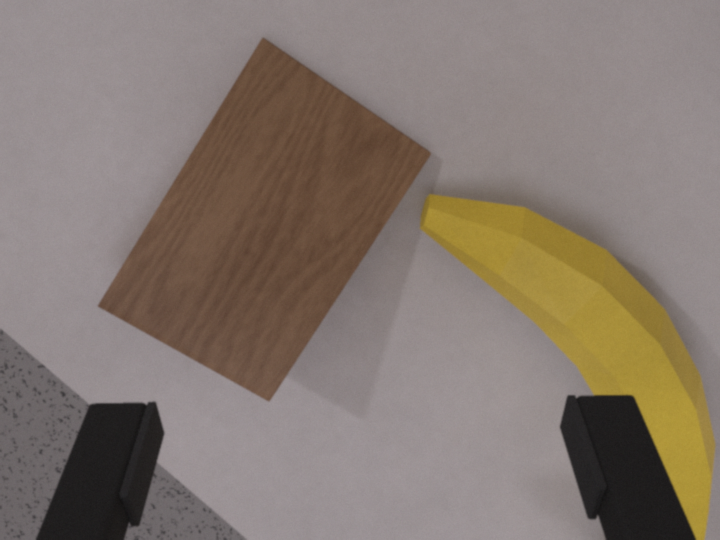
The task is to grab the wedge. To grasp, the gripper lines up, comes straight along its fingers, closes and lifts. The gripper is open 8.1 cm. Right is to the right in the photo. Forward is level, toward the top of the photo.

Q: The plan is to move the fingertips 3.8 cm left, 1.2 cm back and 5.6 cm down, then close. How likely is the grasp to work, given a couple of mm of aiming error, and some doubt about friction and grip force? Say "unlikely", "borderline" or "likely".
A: unlikely
